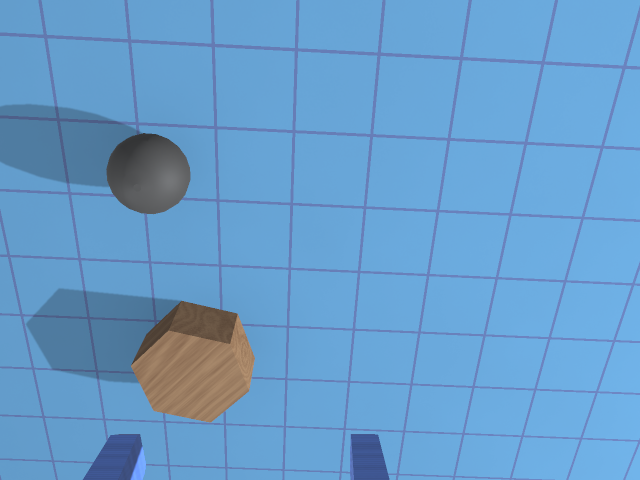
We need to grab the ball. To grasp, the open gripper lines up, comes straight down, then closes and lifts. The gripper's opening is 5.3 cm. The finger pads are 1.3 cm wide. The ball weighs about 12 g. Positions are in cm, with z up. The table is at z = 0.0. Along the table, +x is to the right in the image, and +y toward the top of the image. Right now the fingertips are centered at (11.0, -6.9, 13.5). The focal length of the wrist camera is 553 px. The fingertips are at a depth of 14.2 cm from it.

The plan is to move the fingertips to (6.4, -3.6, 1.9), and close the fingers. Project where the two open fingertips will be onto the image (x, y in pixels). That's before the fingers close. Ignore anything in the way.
(102, 179) and (228, 178)

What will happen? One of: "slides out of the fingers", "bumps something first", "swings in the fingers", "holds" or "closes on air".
holds
